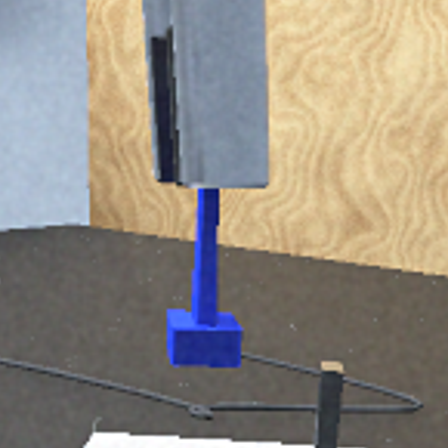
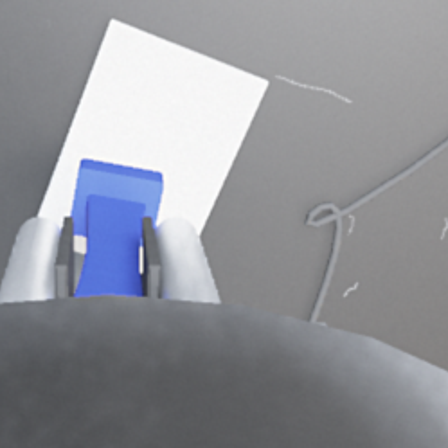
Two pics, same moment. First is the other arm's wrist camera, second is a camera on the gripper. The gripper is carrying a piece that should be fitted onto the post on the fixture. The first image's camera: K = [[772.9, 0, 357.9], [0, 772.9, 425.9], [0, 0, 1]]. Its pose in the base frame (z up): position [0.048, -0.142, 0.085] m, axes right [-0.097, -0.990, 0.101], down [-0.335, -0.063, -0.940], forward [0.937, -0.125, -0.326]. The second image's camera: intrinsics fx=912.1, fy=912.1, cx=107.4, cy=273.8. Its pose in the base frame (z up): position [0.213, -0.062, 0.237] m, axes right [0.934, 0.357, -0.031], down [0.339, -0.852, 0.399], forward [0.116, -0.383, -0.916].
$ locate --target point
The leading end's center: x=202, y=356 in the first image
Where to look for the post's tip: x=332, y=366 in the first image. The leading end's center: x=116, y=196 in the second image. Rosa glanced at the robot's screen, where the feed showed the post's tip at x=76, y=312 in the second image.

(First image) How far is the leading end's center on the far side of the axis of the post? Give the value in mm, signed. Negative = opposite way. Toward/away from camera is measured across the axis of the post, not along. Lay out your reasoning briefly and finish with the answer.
The first image: leading end at x=202, y=356, post at x=332, y=366
The second image: leading end at x=116, y=196, post at x=76, y=312
Let g be the gap along the axis, d the offset away from the first image's camera, and s the offset to the right in the first image
s ≈ -31.9 mm
In the first image it looks -0.6 mm out along the axis: 0.97 g + 0.25 d + 0.02 s = -0.6
In the second image it looks 5.4 mm across the axis (right is positive): 0.97 d - 0.23 s = 5.4
Solving: g = 0.6 mm, d = -2.0 mm
Answer: -2.0

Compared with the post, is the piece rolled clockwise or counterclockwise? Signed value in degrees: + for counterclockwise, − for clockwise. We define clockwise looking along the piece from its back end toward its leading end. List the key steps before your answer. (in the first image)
Across its leading end, its midline runs from x=168, y=355 to x=235, y=357
Matched to the post, that would run from x=168, y=353 to x=235, y=358
So it's rolled about 11° counterclockwise
Answer: 11

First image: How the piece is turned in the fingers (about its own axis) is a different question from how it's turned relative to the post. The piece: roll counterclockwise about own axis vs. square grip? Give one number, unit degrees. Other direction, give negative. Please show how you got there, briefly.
Across its leading end, its midline runs from x=168, y=355 to x=235, y=357
Square in the fingers, that would run from x=169, y=356 to x=234, y=355
So it's rolled about 10° clockwise
Answer: -10

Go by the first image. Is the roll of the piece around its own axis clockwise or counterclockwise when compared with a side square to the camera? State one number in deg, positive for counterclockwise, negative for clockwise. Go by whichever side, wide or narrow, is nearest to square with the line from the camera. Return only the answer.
6

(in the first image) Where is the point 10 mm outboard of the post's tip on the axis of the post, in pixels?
x=335, y=327

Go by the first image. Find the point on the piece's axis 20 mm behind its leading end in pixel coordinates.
x=205, y=273

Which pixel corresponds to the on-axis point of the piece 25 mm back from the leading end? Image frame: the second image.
x=113, y=235

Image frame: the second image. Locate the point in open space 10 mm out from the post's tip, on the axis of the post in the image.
x=73, y=331

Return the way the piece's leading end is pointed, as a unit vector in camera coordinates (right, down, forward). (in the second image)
[0.03, -0.40, 0.92]

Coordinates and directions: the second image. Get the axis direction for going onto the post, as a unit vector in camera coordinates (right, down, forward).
[0.03, -0.40, 0.92]

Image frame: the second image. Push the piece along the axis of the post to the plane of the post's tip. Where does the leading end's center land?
x=116, y=195

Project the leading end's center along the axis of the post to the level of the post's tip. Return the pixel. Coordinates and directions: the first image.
x=202, y=358

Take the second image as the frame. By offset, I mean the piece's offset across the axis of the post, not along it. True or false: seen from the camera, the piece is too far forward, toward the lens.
True

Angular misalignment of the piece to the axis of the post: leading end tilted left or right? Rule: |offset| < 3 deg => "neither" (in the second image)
neither
